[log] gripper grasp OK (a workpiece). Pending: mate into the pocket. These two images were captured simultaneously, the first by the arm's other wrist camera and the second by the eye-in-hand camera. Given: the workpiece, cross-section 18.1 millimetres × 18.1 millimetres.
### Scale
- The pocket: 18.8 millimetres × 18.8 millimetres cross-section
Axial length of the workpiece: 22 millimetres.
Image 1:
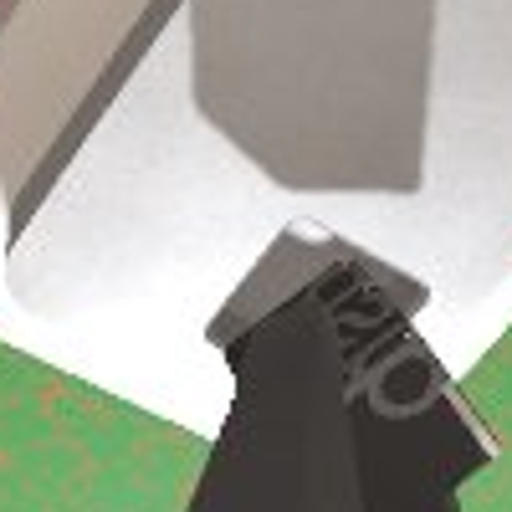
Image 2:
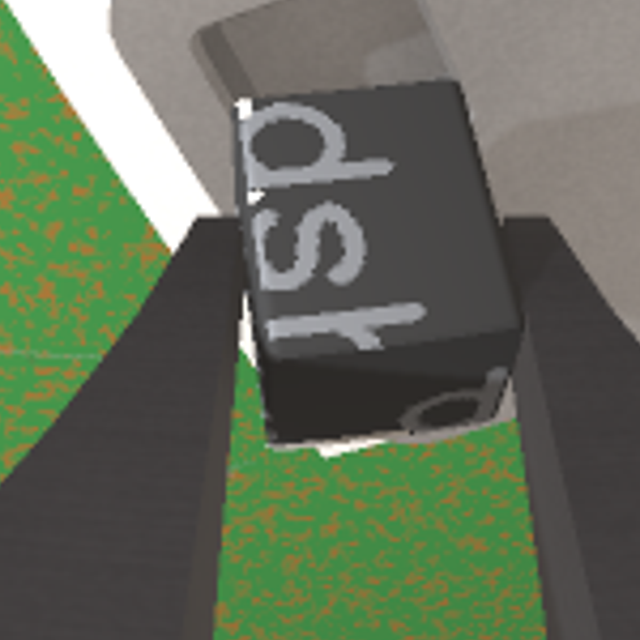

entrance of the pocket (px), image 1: [317, 313]
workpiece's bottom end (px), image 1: [328, 358]
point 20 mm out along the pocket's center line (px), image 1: [338, 422]
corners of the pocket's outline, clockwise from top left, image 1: [298, 218], [428, 291], [334, 399], [205, 335]
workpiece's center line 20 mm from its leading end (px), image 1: [382, 437]
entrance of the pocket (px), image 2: [336, 82]
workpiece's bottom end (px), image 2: [343, 152]
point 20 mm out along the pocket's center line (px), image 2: [350, 242]
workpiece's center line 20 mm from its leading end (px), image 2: [385, 368]
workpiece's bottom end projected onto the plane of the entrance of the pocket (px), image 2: [337, 85]
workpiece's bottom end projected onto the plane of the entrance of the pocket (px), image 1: [318, 311]
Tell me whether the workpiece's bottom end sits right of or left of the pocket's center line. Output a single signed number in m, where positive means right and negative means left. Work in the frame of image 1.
0.000
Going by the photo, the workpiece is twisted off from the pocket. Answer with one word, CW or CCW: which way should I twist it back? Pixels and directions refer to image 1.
CCW
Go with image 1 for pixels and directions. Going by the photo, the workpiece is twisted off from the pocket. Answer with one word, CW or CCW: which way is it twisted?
CW
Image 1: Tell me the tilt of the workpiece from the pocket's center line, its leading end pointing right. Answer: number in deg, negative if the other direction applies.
-11.0
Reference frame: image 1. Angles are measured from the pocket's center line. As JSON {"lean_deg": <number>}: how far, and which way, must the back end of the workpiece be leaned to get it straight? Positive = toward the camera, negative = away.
{"lean_deg": -11.1}
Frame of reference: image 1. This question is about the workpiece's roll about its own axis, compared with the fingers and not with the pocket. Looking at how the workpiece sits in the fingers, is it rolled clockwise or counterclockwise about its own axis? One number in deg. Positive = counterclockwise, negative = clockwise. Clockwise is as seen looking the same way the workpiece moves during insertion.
-1.9
